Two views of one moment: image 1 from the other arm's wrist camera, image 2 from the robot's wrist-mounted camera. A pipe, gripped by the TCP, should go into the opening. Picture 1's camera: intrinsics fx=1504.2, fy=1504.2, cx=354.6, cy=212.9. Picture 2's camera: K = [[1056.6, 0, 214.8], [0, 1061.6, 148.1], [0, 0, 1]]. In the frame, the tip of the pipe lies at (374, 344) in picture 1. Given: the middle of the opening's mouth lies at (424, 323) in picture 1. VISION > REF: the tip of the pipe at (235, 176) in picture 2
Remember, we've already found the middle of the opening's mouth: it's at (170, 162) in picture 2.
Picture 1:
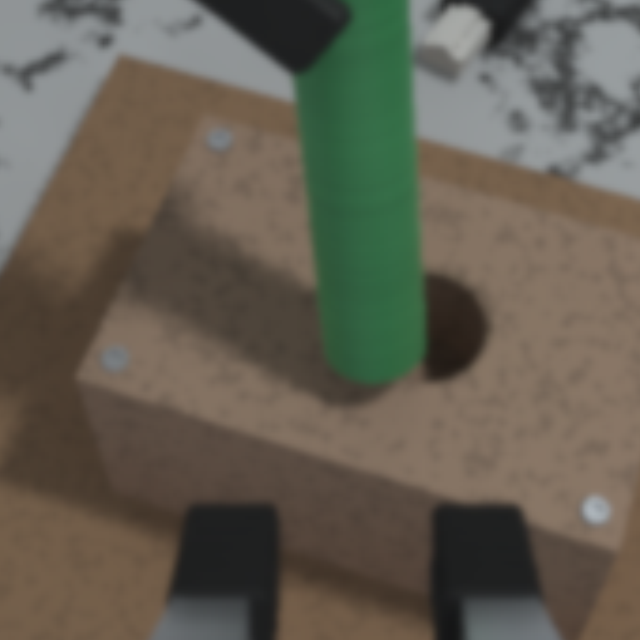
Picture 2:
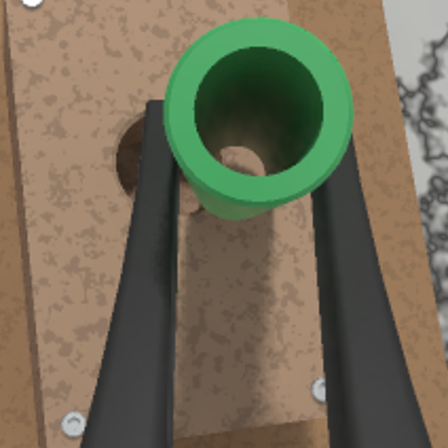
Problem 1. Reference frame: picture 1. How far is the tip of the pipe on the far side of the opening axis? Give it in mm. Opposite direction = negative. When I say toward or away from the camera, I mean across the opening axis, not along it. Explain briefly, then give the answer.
Picture 1: lower end at (374, 344), opening at (424, 323)
Picture 2: lower end at (235, 176), opening at (170, 162)
Let g be the gap along the axis, d the offset away from picture 1's camera, and s the offset to the right in picture 1
s ≈ -8.7 mm
In picture 1 it looks -4.5 mm out along the axis: 0.48 g + 0.88 d + 0.03 s = -4.5
In picture 2 it looks 4.8 mm out along the axis: 0.28 g - 0.77 d + 0.58 s = 4.8
Solving: g = 8.8 mm, d = -9.6 mm
So: -9.6
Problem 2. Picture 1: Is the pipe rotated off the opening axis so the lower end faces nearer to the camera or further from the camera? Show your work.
Lower end at (374, 344)
50 mm back along its center line: (356, 125)
If it were straight, that would be at (381, 186)
The difference has a component of 65.5 px further from the camera
At about 5.46 px/mm, that's 65.5 / 5.46 = 12.0 mm
Its tail end leans asin(12.0 / 50) = 14° that way, so its lower end points nearer to the camera
So: Nearer
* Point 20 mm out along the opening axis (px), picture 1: (430, 268)
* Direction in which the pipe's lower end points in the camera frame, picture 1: [0.06, 0.73, 0.68]
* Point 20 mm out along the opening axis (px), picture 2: (185, 137)
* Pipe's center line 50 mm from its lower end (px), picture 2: (241, 159)
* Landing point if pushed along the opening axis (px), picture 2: (226, 185)
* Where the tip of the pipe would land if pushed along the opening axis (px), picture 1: (373, 366)
